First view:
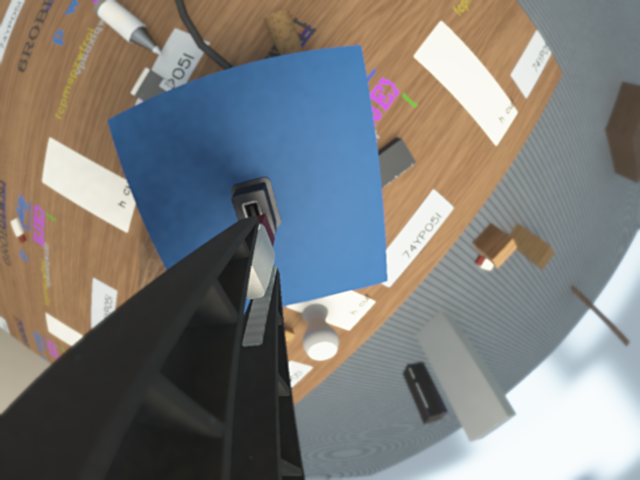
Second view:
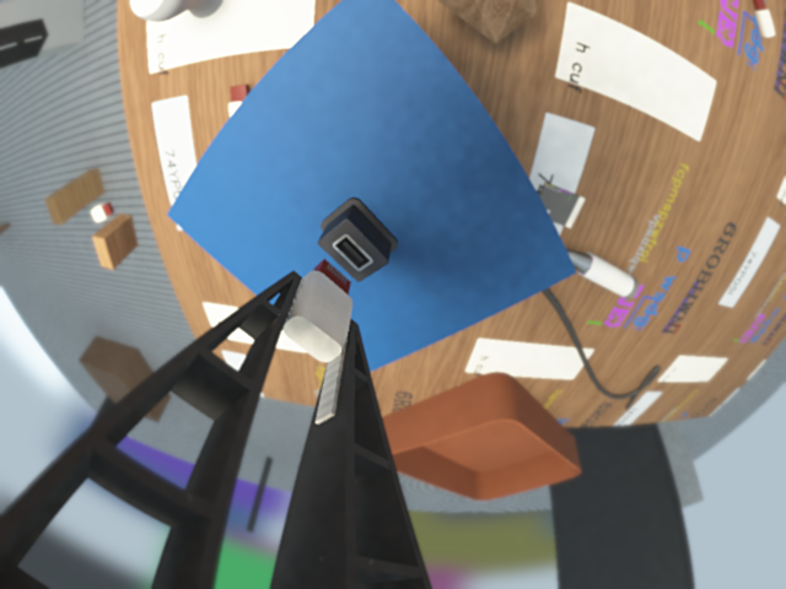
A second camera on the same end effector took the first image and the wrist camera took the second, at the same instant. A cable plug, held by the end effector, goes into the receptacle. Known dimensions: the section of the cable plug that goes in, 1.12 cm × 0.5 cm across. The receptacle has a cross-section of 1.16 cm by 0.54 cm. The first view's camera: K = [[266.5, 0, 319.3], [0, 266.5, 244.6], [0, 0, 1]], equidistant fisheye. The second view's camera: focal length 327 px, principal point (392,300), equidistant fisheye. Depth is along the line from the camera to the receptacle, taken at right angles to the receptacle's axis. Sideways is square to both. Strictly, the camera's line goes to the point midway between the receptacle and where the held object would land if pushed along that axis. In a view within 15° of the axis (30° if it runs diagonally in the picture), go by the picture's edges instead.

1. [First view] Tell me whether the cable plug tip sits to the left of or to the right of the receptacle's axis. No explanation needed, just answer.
Right
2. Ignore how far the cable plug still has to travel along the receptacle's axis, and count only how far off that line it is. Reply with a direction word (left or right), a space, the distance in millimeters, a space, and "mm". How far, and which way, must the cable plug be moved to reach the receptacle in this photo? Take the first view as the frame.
left 4.7 mm
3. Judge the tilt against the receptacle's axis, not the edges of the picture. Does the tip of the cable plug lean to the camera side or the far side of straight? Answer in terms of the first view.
It leans to the camera side, by 6°.
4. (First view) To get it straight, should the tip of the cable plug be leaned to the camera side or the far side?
Lean it 6° to the far side.
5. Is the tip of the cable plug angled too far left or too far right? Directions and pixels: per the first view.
Too far right
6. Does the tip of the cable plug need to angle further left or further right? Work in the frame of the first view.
Further left
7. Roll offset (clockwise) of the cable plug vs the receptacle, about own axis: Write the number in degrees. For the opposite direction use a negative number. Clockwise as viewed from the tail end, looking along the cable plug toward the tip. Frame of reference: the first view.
-3
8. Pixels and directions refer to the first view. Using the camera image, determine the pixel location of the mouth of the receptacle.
(254,216)
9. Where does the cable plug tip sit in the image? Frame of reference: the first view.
(264,227)
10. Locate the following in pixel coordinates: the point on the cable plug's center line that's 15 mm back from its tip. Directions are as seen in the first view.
(256,249)
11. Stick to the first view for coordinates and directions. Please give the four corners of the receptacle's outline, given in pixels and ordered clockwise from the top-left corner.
(243,205), (256,201), (264,227), (251,230)
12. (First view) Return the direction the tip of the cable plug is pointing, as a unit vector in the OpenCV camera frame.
[0.00, -0.55, 0.84]
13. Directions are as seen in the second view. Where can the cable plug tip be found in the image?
(332,274)
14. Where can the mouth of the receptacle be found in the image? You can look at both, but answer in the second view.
(352,253)
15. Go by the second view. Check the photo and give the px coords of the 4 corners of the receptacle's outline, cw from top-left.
(334,245), (346,236), (370,260), (358,269)
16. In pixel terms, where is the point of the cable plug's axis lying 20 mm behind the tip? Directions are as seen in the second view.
(320,313)
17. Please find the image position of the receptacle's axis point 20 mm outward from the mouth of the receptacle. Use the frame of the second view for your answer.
(339,292)
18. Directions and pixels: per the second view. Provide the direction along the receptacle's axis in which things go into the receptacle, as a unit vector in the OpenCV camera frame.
[0.09, -0.65, 0.75]
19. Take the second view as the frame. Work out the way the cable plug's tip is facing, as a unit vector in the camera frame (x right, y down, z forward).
[0.00, -0.55, 0.84]
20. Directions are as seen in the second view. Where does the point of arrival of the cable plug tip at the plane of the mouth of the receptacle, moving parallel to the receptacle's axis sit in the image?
(339,257)
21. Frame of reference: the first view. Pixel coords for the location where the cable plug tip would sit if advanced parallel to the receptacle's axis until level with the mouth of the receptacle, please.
(265,217)
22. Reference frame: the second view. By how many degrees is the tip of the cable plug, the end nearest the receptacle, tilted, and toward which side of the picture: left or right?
2° to the left
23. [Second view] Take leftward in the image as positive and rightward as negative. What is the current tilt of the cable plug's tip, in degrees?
2°
